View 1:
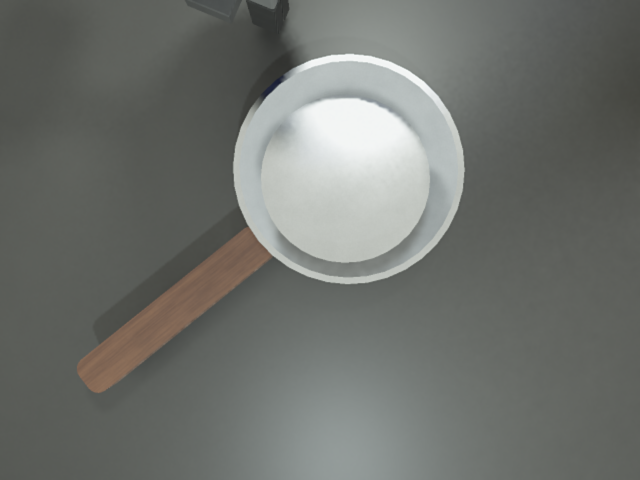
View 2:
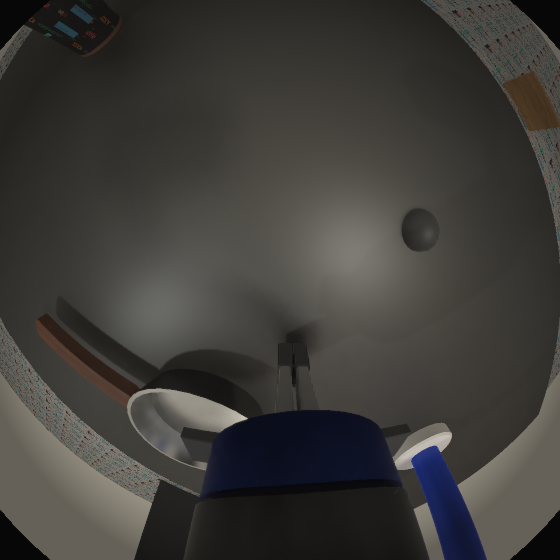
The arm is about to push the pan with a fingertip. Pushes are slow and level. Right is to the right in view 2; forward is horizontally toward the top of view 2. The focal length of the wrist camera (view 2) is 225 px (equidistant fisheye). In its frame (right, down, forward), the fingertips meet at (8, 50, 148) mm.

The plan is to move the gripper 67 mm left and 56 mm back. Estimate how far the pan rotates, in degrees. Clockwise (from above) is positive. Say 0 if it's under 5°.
0

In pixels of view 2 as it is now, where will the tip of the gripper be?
(209, 402)

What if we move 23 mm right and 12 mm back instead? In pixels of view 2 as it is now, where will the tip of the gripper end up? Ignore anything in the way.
(323, 365)
